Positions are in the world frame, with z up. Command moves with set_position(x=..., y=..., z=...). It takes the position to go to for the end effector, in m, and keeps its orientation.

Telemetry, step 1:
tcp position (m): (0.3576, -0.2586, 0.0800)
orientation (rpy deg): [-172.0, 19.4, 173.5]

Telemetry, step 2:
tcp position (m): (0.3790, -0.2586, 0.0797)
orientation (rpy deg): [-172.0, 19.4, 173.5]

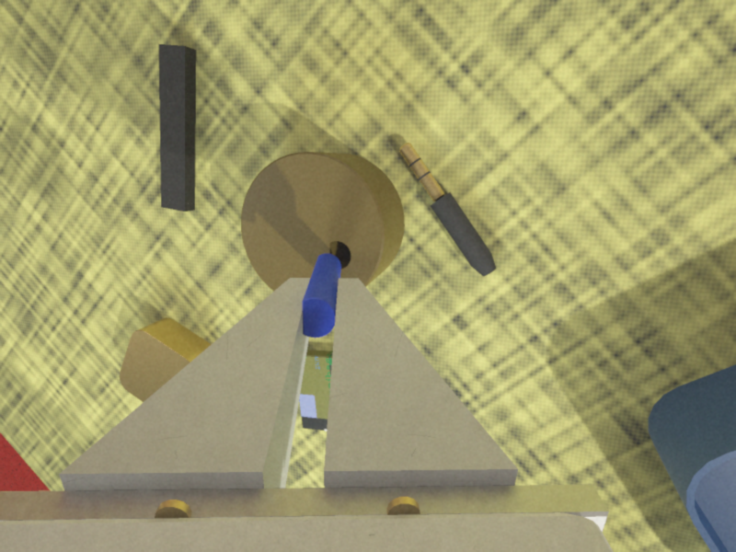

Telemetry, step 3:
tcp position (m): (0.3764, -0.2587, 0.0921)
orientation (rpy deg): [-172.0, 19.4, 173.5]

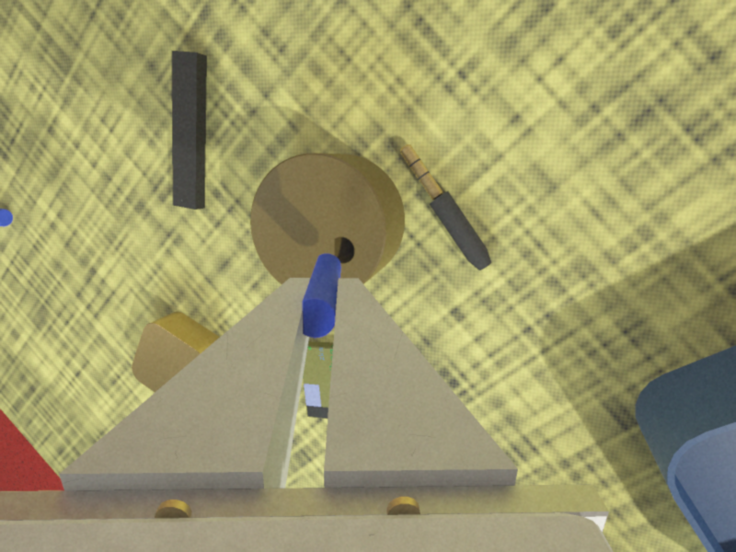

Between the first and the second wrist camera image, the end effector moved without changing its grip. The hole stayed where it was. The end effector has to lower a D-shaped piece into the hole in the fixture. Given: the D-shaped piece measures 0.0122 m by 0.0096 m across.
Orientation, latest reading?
[-172.0, 19.4, 173.5]
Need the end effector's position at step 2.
(0.3790, -0.2586, 0.0797)
